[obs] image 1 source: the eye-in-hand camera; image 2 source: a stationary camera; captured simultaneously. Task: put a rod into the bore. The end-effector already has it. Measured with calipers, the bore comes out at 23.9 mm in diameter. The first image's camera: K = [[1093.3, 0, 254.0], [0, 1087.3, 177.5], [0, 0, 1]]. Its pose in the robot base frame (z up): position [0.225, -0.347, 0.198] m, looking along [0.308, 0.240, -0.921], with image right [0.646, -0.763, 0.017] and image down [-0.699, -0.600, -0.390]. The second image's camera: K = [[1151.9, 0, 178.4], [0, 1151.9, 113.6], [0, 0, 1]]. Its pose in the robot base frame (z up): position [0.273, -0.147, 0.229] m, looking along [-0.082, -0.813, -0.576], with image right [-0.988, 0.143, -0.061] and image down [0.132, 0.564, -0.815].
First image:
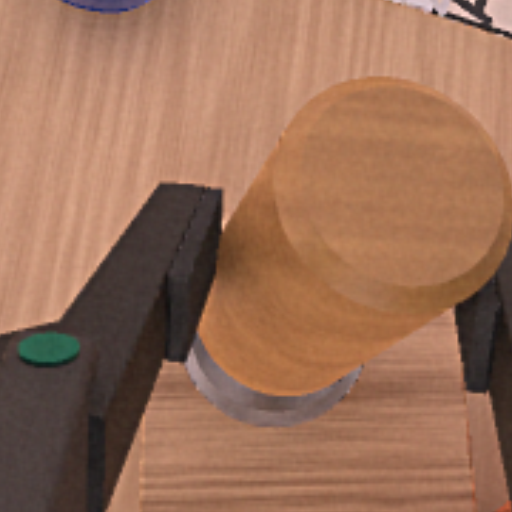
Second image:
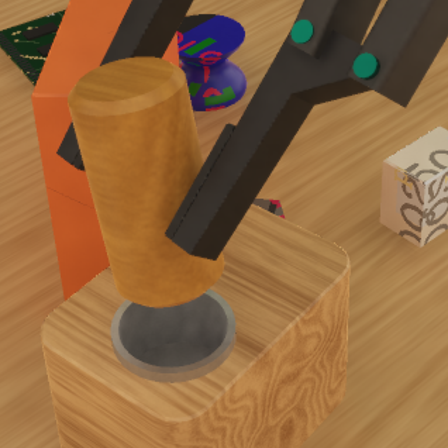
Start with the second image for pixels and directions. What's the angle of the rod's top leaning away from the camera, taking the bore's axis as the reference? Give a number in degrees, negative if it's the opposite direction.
10
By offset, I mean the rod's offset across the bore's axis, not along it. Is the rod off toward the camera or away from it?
away
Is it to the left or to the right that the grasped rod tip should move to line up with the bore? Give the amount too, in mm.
left, 0.6 mm
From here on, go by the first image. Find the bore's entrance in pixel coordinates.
(274, 327)
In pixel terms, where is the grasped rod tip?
(279, 308)
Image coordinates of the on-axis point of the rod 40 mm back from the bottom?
(377, 209)
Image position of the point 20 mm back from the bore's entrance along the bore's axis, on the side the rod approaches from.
(279, 285)
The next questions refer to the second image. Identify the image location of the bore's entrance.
(173, 325)
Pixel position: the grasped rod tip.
(171, 279)
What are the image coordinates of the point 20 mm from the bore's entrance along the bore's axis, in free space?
(166, 257)
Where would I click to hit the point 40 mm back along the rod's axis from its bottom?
(132, 112)
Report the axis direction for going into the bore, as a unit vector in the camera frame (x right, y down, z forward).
[0.06, 0.82, 0.58]
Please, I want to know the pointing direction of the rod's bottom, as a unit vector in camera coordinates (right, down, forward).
[0.19, 0.88, 0.43]
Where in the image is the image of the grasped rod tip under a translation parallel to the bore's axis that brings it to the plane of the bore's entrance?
(175, 322)
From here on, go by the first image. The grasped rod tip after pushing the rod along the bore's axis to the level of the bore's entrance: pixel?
(275, 334)
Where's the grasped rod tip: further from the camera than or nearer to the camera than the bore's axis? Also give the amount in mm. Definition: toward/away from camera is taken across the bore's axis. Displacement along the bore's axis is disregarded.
nearer, 1.0 mm
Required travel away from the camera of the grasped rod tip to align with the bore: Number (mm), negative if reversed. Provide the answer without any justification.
1.0
